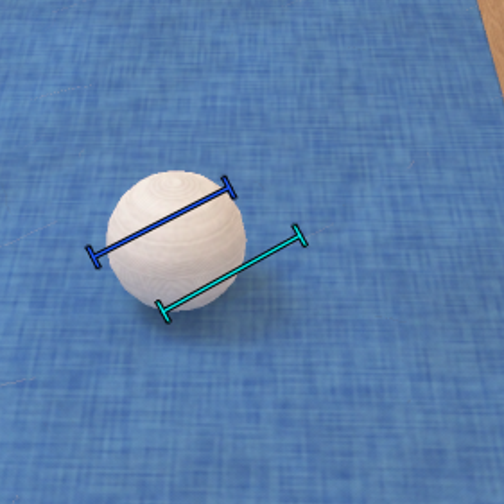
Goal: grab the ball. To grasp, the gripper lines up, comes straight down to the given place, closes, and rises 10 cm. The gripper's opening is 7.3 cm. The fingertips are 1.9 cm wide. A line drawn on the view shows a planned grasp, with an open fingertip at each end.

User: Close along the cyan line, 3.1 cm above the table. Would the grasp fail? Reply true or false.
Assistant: true
